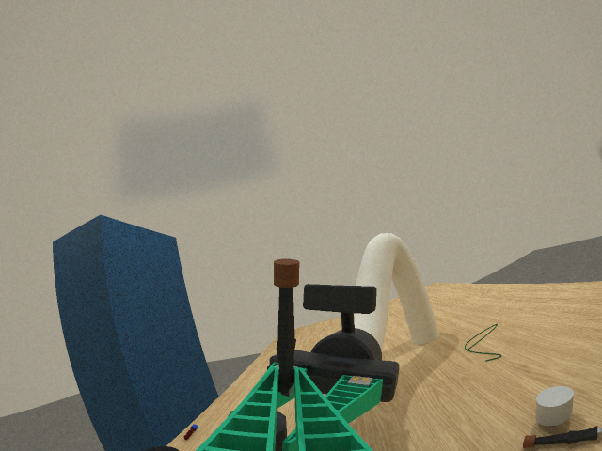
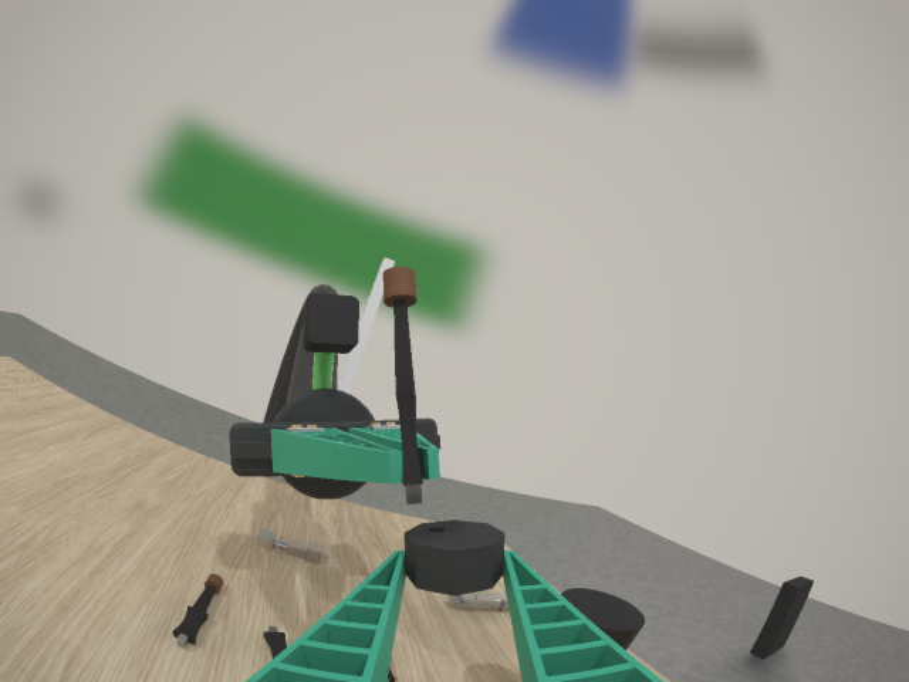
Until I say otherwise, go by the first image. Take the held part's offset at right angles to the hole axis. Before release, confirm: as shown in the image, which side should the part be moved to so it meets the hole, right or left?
Left

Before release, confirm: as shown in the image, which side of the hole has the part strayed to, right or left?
Right

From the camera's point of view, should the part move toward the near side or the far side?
Toward the near side.

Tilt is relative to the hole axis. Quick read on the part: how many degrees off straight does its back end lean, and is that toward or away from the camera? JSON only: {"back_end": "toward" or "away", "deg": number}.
{"back_end": "toward", "deg": 9}

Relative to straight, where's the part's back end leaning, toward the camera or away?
It's leaning toward the camera.

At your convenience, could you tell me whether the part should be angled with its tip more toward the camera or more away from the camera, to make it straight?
Toward
